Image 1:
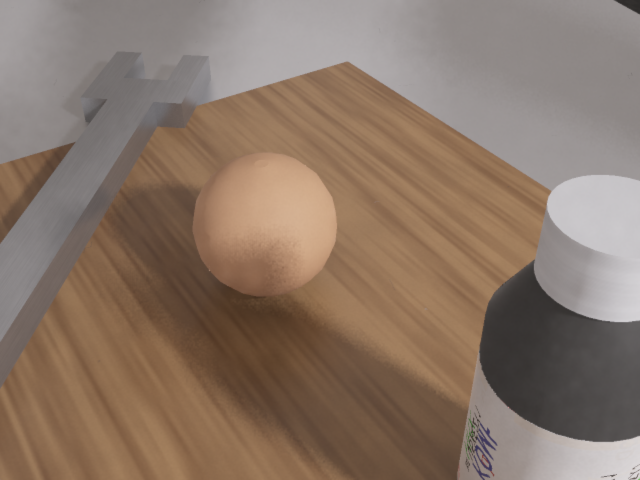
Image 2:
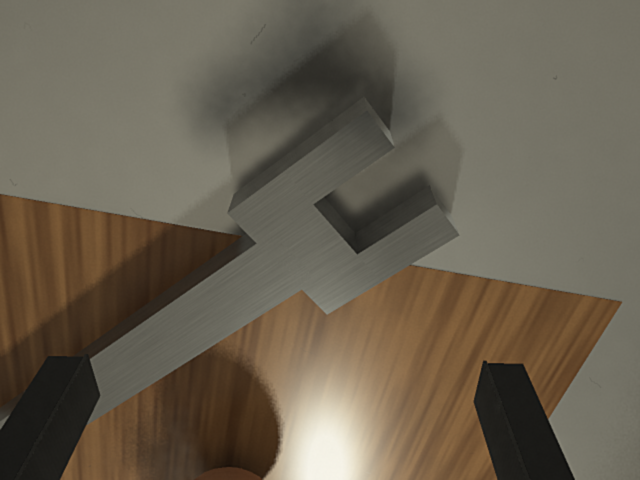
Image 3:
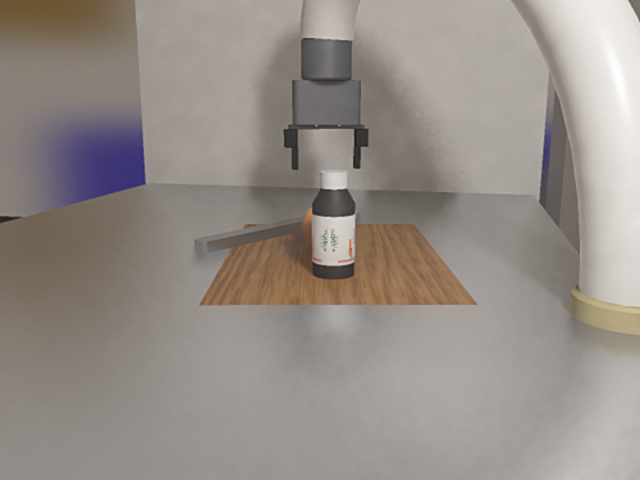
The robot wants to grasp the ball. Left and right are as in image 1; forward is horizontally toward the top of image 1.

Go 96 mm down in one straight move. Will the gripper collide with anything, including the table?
Yes.
